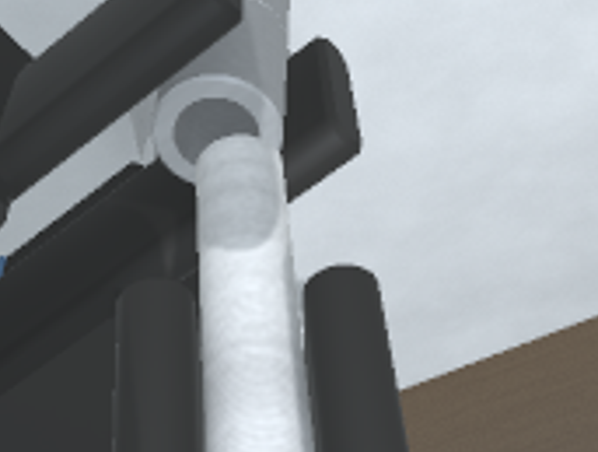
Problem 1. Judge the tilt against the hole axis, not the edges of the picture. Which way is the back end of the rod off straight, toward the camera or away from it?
Away from the camera, by 8°.

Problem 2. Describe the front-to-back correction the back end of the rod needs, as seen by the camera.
Leaning toward the camera

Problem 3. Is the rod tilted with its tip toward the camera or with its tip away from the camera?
It's tilted 8° with its tip toward the camera.

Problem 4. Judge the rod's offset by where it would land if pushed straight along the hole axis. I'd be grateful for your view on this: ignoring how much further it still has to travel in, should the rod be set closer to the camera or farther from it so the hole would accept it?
farther

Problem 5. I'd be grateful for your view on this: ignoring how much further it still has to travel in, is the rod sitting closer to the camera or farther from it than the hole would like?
closer

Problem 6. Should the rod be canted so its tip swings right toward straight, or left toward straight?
Right

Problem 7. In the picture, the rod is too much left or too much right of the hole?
Too much right
